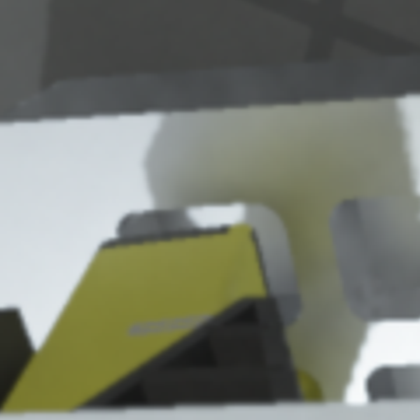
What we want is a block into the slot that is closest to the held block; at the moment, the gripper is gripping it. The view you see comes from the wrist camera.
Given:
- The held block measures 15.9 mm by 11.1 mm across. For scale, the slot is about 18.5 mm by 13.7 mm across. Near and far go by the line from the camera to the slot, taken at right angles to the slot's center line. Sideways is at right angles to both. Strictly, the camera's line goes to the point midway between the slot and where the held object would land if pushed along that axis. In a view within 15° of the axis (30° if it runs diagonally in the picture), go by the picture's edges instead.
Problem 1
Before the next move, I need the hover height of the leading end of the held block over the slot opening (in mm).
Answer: 5 mm
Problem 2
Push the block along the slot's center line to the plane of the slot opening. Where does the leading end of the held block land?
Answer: [207, 261]
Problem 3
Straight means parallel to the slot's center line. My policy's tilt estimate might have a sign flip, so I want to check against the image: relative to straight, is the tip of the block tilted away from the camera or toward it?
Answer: The tip is tilted away from the camera.
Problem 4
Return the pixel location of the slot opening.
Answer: [209, 270]
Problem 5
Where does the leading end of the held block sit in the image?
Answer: [188, 280]
